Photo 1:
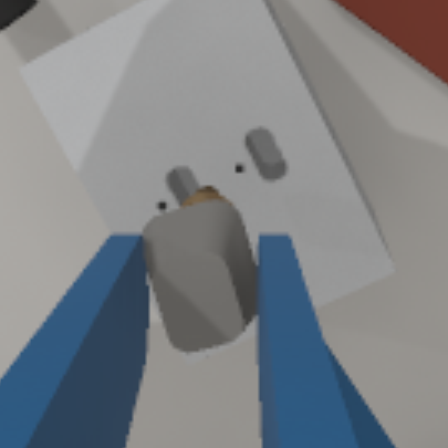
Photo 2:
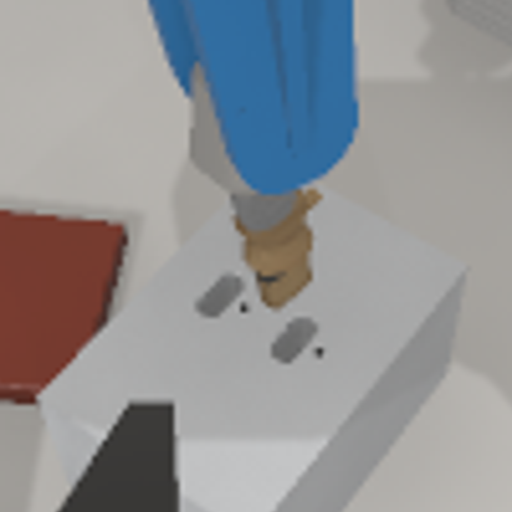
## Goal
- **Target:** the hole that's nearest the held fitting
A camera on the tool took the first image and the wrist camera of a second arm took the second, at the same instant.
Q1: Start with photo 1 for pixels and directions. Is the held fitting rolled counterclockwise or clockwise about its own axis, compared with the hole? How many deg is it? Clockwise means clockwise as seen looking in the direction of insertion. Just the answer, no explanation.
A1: 11.0 degrees clockwise
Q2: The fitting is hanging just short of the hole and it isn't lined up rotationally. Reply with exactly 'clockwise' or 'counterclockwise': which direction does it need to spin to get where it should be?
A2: counterclockwise
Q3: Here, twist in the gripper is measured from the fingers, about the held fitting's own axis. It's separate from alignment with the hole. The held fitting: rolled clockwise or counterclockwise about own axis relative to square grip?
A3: Counterclockwise
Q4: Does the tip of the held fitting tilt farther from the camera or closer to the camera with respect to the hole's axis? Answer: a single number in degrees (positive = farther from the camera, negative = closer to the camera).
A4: 6.1
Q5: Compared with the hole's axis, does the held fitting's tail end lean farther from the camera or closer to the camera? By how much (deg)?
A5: 6.1 degrees closer
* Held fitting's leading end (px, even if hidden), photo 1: (211, 213)
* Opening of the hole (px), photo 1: (187, 193)
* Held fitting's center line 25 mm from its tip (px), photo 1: (206, 242)
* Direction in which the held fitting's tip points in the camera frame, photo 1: [0.00, -0.22, 0.98]
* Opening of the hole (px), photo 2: (293, 338)
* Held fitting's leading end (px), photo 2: (286, 288)
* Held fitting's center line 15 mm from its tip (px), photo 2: (277, 242)
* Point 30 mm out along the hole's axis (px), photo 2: (292, 245)
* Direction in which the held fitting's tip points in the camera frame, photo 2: [0.08, 0.50, 0.86]
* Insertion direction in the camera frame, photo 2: [-0.03, 0.52, 0.85]
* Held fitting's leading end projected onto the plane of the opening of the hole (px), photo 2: (287, 315)
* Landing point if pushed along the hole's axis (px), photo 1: (213, 200)
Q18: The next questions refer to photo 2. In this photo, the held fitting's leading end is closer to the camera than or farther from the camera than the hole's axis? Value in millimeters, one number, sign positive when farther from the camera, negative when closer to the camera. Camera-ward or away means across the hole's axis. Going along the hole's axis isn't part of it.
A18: 5.5
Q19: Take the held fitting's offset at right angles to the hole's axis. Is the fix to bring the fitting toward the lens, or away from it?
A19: Toward the lens, 5.5 mm.
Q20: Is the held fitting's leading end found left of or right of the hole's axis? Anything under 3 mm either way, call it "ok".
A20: ok
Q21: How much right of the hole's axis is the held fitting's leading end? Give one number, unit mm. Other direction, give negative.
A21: -1.2
